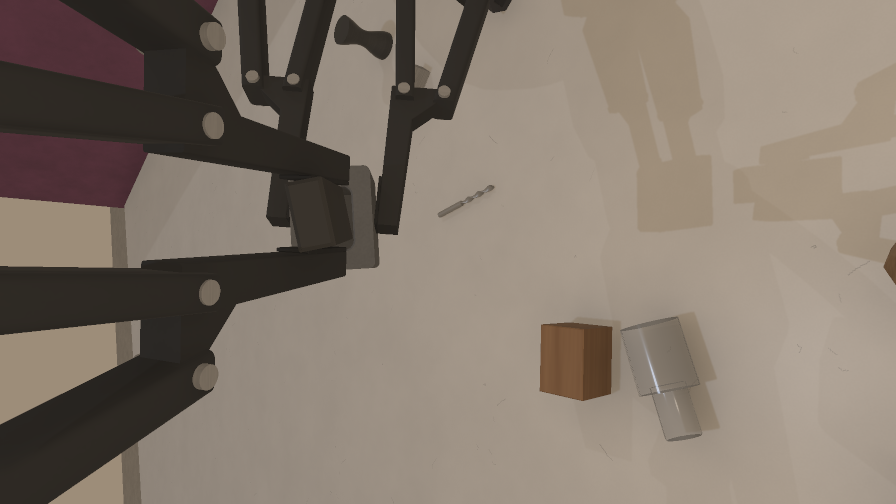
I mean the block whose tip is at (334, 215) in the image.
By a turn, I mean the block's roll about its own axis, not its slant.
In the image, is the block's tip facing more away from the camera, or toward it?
Away
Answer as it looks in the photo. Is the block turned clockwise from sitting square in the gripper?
No
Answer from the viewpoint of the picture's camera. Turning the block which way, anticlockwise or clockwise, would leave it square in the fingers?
Clockwise
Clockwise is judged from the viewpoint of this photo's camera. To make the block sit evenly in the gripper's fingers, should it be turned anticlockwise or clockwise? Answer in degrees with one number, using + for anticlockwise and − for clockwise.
-14
